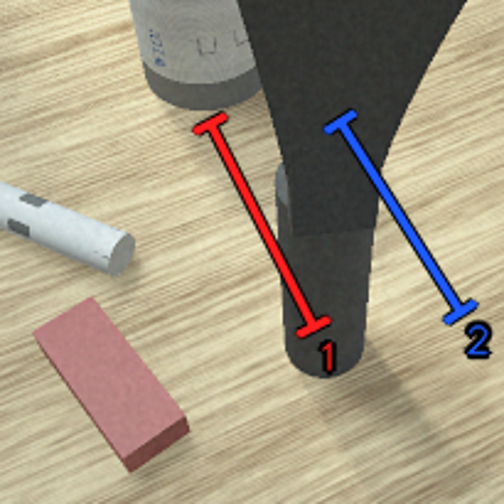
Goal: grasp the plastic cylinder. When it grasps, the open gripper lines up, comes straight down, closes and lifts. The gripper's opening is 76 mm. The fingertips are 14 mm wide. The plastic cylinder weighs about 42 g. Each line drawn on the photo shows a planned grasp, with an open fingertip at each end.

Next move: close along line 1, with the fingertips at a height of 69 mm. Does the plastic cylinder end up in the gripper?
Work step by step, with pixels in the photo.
Open fingertips: (210, 123) and (313, 326)
Way in: clear.
The fingers overlap it by 14 mm from their tips.
They only catch its edge, so the first finger pushes it aside.
Answer: No.
